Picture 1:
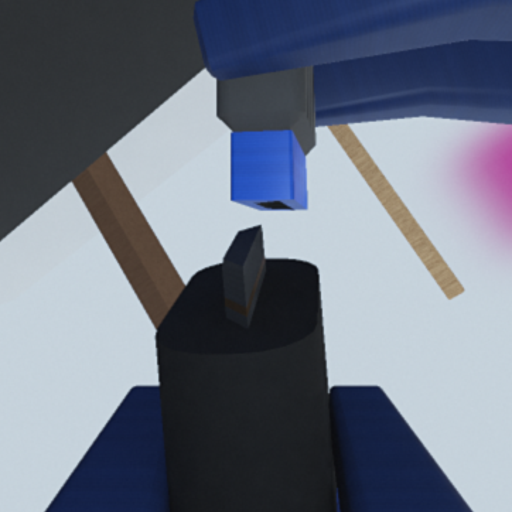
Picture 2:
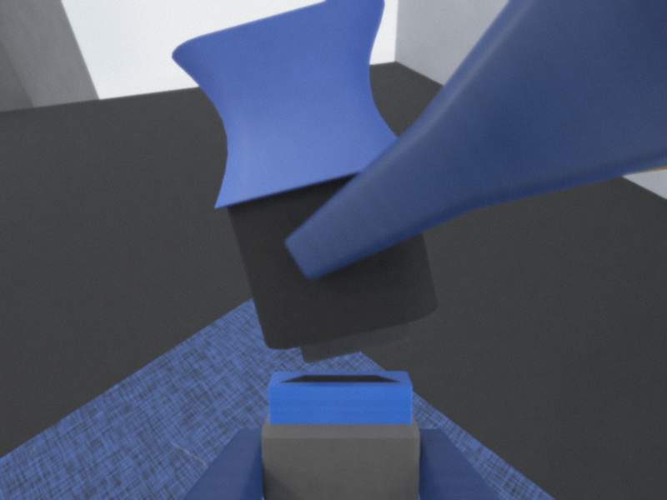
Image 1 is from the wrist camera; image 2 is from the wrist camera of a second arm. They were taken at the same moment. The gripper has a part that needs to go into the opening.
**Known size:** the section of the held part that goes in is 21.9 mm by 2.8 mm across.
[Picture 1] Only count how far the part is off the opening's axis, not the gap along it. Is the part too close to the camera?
Yes.
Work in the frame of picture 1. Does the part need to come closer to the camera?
No.
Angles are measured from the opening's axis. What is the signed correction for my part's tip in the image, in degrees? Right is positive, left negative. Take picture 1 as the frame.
4°
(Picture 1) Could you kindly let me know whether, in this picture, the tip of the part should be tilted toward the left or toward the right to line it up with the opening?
The tip should be tilted toward the right.
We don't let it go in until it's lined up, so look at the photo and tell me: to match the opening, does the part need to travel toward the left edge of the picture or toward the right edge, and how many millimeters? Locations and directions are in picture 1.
Toward the right edge, 4.1 mm
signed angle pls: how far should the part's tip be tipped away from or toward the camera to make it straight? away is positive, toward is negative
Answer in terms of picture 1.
+13°
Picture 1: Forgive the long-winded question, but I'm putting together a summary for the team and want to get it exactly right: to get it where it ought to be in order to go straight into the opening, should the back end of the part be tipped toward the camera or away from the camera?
Toward
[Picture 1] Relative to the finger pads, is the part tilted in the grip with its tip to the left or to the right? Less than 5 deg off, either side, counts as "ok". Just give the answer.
ok
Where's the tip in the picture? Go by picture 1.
(242, 243)
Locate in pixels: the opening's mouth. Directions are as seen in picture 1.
(274, 206)
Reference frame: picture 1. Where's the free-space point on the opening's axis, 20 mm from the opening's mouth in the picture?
(278, 376)
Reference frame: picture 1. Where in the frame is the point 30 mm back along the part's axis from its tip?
(262, 493)
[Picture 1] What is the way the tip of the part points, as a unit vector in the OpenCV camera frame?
[-0.08, -1.00, 0.00]
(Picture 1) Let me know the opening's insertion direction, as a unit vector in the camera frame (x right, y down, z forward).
[-0.01, -0.98, 0.22]
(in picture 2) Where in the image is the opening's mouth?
(340, 378)
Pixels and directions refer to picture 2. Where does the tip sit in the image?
(357, 349)
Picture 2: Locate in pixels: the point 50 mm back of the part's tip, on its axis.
(295, 98)
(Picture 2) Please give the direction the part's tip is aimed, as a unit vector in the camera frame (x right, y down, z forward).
[0.24, 0.96, 0.14]
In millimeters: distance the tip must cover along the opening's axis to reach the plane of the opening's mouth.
4.5 mm
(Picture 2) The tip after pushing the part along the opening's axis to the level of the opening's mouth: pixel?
(357, 370)
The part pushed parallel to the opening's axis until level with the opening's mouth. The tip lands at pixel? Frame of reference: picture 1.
(241, 205)
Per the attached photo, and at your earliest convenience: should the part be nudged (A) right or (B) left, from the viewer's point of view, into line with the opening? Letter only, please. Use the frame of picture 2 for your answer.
B
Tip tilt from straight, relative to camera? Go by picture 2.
3° away from the camera.
